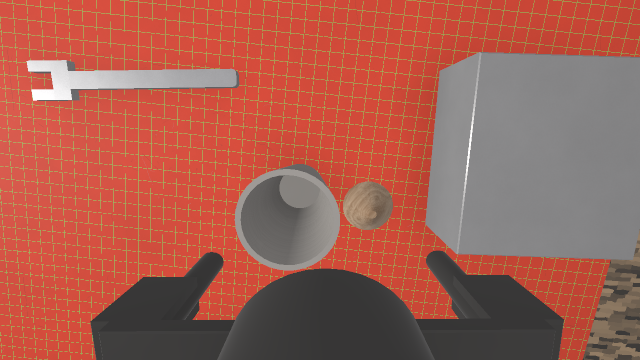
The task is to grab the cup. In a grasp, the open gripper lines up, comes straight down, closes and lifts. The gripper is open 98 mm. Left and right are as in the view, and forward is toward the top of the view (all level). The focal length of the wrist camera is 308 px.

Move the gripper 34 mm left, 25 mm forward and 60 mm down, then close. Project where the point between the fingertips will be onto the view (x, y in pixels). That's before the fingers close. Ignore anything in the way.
(272, 185)

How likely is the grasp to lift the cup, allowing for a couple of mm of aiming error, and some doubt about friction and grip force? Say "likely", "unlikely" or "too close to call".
likely

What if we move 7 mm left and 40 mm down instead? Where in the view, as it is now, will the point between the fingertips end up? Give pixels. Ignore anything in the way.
(312, 232)

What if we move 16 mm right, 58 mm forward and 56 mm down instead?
(350, 136)
